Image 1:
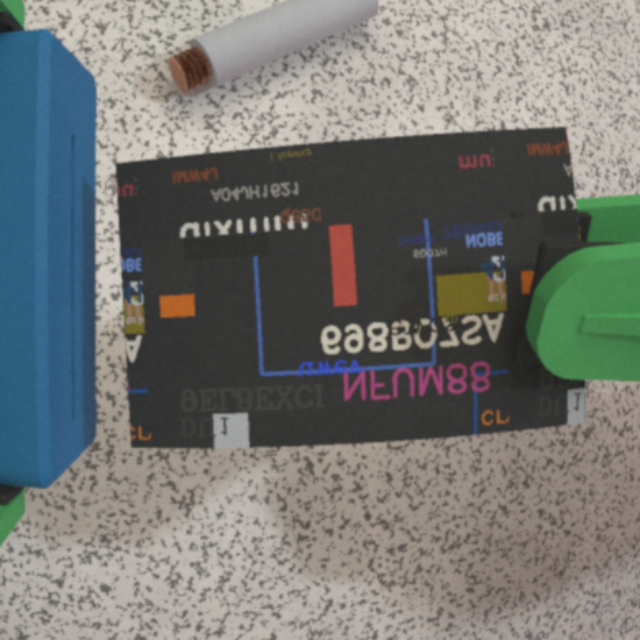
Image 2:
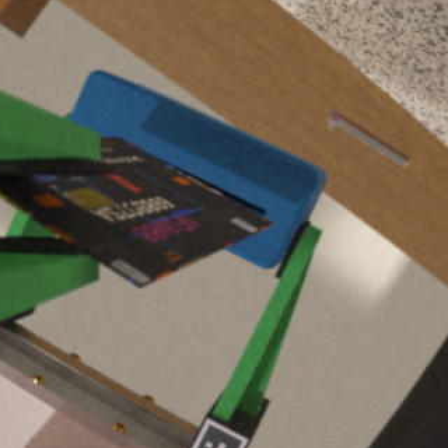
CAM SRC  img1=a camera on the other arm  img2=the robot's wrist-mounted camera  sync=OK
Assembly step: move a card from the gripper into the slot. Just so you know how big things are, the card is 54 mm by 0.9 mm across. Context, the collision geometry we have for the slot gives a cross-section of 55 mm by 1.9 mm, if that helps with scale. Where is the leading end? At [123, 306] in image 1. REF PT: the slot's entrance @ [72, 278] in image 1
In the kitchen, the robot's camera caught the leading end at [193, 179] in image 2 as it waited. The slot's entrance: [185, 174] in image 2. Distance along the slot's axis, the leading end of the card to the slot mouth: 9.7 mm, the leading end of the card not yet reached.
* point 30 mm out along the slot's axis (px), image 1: [232, 279]
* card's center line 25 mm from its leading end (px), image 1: [257, 298]
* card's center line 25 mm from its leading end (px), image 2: [158, 184]
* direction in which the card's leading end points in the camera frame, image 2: [0.32, -0.10, 0.94]
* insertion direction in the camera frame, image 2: [0.22, -0.05, 0.97]
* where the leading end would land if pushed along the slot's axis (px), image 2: [201, 179]
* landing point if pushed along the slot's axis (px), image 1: [73, 305]
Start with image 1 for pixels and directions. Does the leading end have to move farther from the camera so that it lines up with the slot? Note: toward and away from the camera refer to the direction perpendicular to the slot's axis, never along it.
no
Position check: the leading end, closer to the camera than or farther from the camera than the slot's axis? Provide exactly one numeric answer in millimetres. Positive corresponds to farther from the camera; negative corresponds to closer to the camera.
1
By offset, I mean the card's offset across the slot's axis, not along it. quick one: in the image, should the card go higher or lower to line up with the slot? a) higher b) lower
a
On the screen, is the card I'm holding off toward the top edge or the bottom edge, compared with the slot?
bottom
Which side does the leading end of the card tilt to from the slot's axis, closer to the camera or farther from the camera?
farther
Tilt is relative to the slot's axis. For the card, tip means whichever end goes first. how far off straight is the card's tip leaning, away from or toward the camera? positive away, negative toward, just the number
+5°
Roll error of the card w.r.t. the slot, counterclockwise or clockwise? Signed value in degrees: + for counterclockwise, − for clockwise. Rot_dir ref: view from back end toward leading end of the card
-2
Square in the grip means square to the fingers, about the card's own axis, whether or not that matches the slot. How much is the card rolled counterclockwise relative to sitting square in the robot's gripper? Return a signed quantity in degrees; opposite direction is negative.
-28
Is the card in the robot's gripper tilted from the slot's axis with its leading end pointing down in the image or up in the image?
down
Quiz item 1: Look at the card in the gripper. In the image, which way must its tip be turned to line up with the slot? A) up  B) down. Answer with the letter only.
A
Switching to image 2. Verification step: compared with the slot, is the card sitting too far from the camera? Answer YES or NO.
NO
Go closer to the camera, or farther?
Farther.
